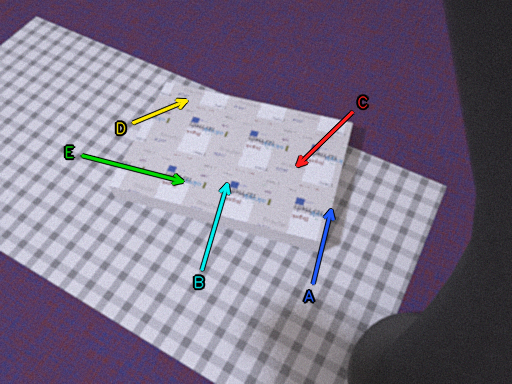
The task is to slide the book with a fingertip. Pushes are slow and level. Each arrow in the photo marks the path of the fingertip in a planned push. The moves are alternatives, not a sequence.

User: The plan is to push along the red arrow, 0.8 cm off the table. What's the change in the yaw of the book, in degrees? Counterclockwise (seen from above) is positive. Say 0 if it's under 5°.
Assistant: -26

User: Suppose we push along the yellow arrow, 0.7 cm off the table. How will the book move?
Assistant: It slides, and turns clockwise by about 20° (seen from above).
